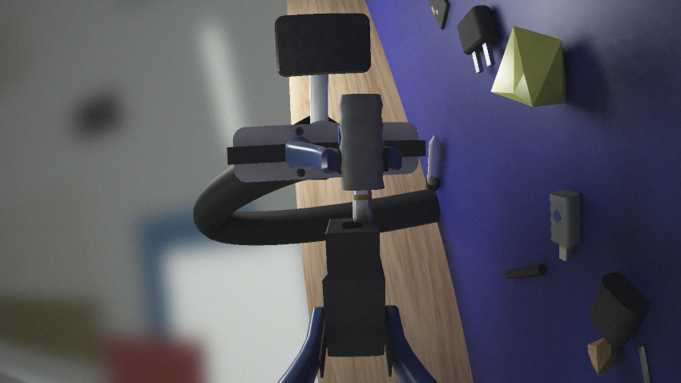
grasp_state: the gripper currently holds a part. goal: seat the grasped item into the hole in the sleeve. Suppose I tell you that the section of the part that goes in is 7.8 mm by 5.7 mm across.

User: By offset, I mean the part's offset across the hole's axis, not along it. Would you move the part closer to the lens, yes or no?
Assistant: Yes

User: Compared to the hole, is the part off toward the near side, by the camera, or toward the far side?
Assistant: Toward the far side, 4.9 mm.

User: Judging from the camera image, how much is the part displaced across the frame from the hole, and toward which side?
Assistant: 3.2 mm toward the right

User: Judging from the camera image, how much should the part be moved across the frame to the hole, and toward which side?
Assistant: 3.2 mm toward the left

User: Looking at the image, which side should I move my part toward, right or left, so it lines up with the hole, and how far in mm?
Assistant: Left, 3.2 mm
